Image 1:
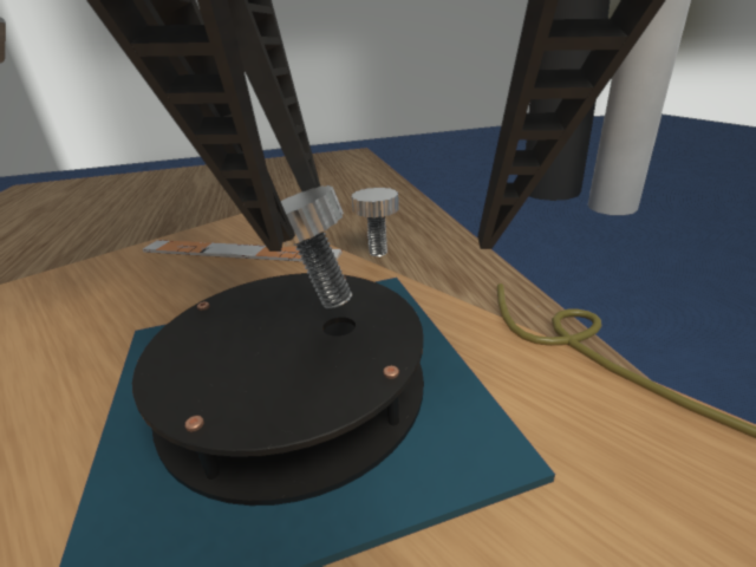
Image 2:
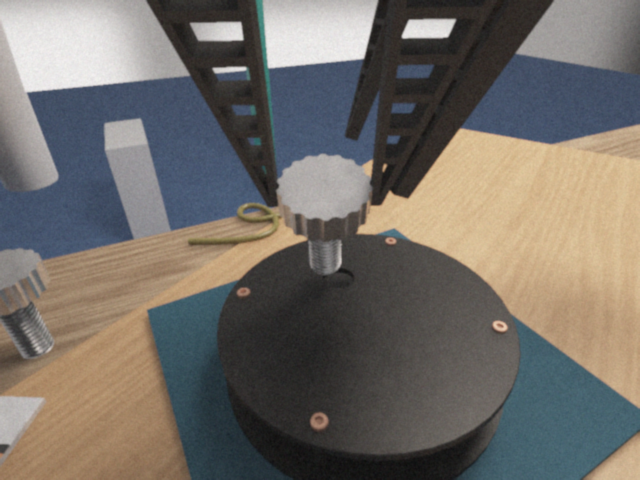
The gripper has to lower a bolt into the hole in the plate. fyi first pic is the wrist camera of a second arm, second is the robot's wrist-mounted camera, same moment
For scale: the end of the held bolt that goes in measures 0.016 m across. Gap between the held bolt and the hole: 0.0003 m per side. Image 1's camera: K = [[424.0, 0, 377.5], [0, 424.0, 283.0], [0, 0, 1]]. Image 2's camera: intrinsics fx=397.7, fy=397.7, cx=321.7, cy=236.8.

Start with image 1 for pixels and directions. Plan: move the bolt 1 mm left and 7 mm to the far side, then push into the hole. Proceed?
No. That move goes the wrong way. Tilt the bolt's upper end 16° right and 6° to the near side, pivoting on its tip. Shift the bolt 1 mm left and 7 mm to the near side. Then slide it straight in.
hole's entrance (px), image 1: (339, 326)
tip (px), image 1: (337, 300)
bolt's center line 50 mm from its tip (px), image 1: (295, 208)
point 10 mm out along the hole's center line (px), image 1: (337, 309)
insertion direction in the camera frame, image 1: [0.05, 0.88, 0.48]
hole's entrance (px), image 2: (338, 277)
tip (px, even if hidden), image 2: (325, 262)
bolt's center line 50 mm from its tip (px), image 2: (324, 190)
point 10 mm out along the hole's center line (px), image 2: (338, 262)
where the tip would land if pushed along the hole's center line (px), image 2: (325, 279)
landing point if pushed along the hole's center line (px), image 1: (340, 318)
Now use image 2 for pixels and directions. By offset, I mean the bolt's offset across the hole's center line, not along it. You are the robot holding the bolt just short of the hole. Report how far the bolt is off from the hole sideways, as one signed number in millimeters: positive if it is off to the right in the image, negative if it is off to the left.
-7 mm
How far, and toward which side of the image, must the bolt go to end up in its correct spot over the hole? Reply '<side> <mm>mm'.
right 7mm
